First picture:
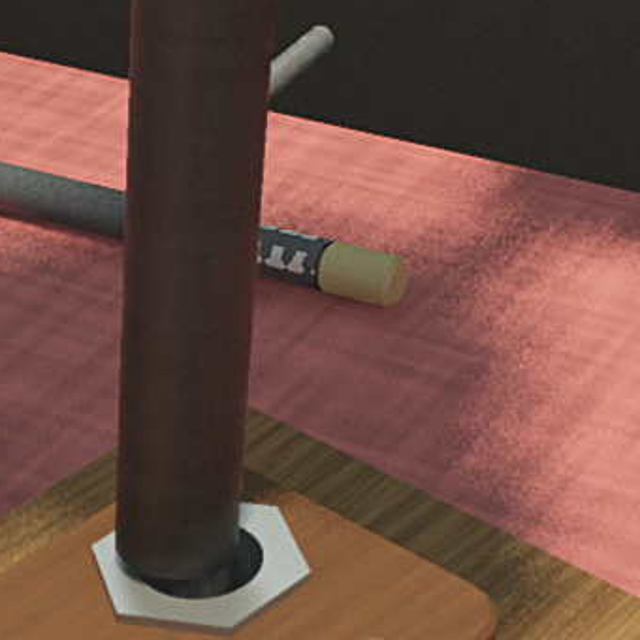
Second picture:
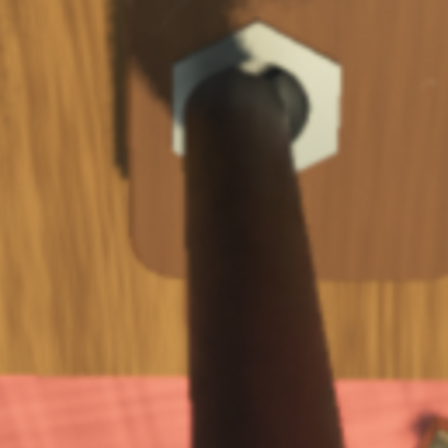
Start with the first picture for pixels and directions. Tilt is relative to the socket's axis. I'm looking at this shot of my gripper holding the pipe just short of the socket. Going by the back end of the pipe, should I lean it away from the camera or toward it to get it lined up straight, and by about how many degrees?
Toward the camera, 4°

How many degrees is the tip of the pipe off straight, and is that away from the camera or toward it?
4°, toward the camera

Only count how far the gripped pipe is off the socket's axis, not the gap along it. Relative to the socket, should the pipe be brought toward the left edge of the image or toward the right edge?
It should be brought toward the right edge.

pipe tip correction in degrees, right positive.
6

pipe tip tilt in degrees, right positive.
-6

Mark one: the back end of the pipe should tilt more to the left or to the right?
left

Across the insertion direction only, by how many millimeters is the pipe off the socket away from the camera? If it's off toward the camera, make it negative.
+1.8 mm
